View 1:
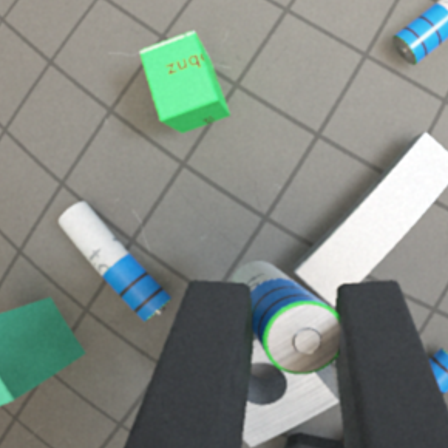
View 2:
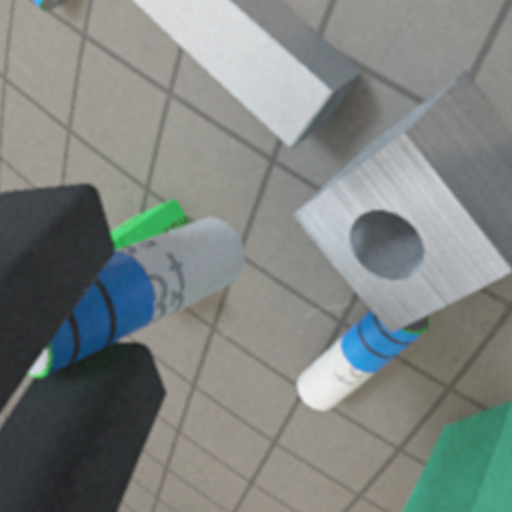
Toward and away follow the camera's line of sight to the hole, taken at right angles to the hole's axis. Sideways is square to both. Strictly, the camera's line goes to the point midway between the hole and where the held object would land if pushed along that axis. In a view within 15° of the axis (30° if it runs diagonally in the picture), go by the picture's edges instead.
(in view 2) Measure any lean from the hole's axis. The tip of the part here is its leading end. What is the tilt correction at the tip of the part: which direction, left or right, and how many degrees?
Left, 10.0°
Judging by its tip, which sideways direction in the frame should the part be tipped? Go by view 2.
Left
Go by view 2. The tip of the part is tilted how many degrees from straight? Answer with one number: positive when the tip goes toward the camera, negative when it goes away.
-9.2°
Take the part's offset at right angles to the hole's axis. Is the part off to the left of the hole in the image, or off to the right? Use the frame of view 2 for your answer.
It's off to the left.
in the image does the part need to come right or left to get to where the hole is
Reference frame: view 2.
right
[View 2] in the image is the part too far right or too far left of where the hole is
too far left
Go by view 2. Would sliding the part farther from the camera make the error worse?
Yes
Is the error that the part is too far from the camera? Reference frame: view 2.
Yes
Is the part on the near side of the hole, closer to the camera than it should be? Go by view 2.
No
